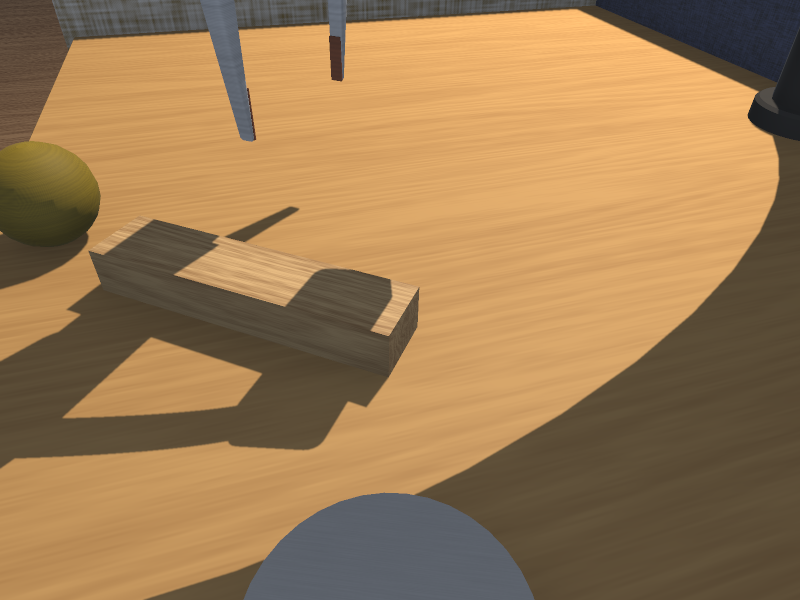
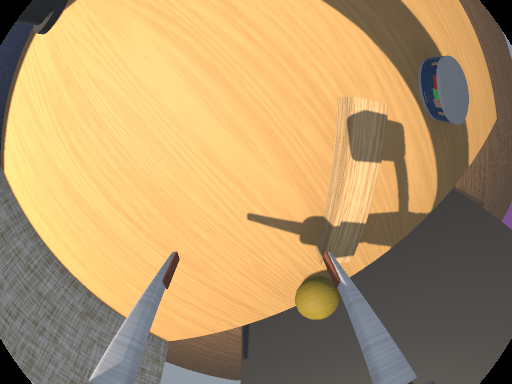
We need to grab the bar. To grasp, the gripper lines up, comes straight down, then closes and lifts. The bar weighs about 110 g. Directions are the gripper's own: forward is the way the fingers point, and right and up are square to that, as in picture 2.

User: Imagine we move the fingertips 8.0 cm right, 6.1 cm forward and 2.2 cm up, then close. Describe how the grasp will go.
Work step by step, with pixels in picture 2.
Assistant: Open fingertips: (283, 190) and (374, 190)
Their height above the table: 1.3 cm
Way in: clear.
The fingers overlap it by 1.4 cm from their tips.
Width at the pads: 3.9 cm
Once gripped, the pads press on it head-on.
Weight: about 110 g
Center of mass: (351, 190), 0.0 cm horizontally from the middle of where it's gripped
The pads can hold that.
Answer: It's held firmly, and lifts cleanly.

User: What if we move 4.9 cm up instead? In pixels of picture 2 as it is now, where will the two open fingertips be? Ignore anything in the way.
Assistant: (162, 190) and (339, 190)

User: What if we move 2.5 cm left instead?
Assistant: (148, 251) and (289, 257)
